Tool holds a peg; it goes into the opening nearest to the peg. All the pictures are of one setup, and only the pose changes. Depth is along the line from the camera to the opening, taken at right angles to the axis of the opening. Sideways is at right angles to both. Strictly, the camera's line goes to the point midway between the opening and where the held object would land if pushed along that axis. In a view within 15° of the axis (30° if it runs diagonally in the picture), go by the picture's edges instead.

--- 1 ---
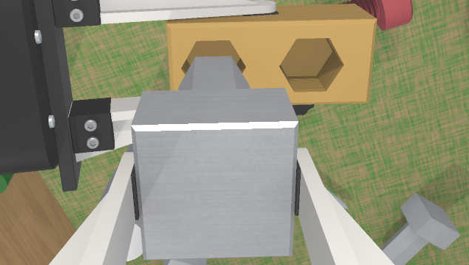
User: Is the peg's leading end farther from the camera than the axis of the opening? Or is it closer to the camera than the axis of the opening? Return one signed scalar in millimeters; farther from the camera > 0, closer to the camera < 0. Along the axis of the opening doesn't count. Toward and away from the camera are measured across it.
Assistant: 0.0
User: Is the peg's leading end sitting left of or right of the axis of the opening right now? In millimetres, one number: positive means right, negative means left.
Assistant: 0.0
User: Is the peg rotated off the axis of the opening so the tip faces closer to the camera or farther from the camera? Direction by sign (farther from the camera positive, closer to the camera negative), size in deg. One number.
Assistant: 0
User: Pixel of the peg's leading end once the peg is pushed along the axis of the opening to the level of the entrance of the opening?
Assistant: (213, 67)

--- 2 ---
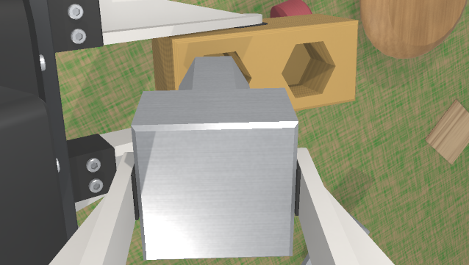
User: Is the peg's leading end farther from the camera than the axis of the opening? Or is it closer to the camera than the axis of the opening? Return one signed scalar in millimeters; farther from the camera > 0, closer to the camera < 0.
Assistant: -6.1
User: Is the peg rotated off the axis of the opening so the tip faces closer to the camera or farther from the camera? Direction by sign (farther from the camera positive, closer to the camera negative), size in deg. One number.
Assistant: 14
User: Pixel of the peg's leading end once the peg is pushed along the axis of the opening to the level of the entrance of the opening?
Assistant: (205, 80)

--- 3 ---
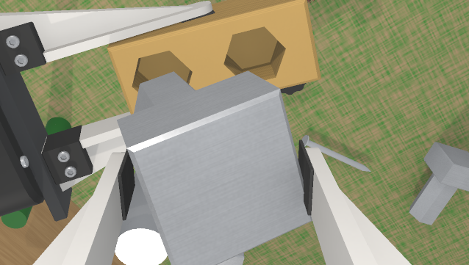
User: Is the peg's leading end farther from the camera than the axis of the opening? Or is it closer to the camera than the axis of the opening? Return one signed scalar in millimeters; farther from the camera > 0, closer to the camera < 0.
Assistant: -1.7
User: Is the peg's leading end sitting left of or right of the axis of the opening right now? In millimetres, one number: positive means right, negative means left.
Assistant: 3.6
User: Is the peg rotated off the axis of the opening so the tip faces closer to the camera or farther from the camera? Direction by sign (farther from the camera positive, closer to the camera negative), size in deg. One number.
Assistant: 12
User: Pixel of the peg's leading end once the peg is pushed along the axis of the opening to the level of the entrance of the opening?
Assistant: (171, 77)

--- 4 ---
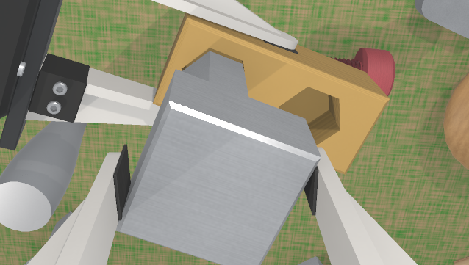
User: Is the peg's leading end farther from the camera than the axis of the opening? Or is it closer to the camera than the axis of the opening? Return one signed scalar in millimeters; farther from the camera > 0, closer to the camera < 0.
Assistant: -0.1
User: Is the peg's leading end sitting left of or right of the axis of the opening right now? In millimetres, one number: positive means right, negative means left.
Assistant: -0.1
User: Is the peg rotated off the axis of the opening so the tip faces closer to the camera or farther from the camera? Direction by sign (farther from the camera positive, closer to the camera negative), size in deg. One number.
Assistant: 0
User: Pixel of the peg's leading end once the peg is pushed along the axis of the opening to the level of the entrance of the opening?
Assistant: (214, 81)

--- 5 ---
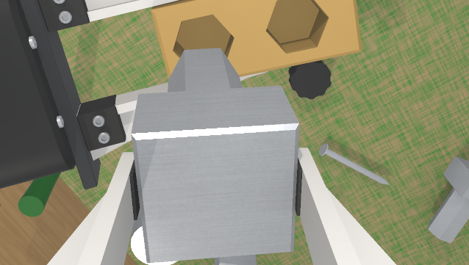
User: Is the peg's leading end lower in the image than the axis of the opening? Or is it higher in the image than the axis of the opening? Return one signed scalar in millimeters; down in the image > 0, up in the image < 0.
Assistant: 5.5
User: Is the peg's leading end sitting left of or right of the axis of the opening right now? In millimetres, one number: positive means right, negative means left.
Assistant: 0.8
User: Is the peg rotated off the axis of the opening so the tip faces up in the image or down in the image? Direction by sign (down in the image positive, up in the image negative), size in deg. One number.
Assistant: -6
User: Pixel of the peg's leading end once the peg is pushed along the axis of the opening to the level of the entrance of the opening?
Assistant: (205, 57)

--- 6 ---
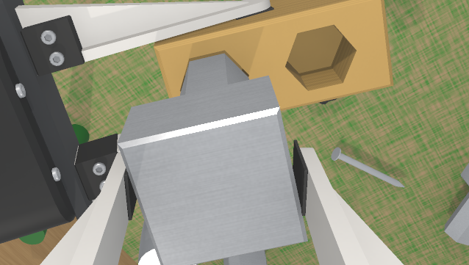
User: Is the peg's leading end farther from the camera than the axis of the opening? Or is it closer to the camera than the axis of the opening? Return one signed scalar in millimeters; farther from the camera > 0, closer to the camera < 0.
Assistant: 0.2
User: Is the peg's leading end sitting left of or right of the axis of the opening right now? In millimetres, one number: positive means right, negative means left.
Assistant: 0.0
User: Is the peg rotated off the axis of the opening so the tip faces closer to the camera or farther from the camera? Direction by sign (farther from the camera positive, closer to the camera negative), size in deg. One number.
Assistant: 1
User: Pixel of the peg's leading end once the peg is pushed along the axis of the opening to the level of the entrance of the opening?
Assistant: (214, 83)

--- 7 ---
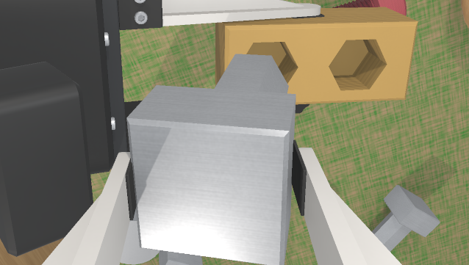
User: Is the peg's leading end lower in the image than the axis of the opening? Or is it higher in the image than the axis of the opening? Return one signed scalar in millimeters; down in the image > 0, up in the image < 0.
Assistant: -3.7
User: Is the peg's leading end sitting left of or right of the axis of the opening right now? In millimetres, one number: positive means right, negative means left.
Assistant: -11.8
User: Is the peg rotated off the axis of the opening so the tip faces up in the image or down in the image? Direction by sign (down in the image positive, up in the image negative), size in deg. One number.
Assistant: -1
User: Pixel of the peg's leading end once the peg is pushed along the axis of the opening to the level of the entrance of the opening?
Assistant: (240, 61)

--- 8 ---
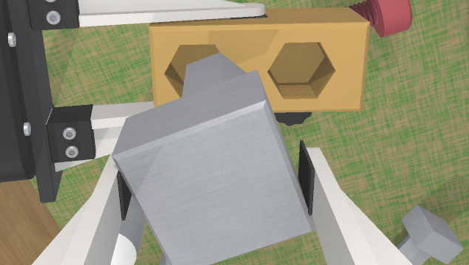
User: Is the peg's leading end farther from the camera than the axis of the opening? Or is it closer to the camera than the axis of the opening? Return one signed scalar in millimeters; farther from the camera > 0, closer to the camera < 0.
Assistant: 0.9
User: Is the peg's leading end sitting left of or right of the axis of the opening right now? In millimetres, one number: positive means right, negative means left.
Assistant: 6.3
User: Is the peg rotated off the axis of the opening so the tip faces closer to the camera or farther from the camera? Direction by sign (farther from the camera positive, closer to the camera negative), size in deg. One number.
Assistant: -1
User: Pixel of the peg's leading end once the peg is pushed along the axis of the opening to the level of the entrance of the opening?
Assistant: (214, 76)
